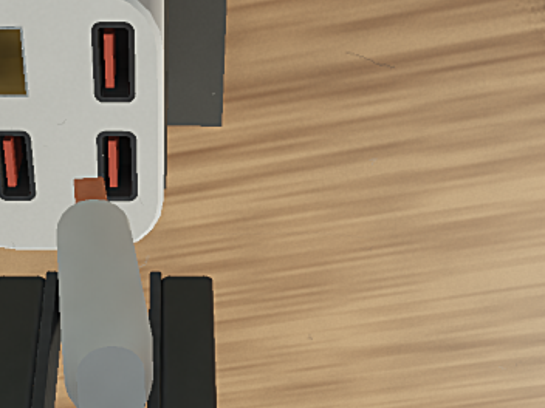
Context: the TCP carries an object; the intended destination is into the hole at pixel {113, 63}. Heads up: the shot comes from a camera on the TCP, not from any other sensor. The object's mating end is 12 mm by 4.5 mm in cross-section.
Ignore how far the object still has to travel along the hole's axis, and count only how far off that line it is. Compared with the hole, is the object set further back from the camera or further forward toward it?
Further back
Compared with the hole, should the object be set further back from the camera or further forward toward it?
Further forward
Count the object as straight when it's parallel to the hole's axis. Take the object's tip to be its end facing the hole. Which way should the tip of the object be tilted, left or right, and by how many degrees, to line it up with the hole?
Right, 5 degrees
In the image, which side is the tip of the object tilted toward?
Left
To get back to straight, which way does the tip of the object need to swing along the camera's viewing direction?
Toward the camera
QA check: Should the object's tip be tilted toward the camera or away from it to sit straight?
The tip should be tilted 10° toward the camera.
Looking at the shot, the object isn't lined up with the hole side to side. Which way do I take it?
Right
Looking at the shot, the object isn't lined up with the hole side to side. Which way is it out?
Left
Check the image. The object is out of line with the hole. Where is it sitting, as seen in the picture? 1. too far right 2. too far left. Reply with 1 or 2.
2
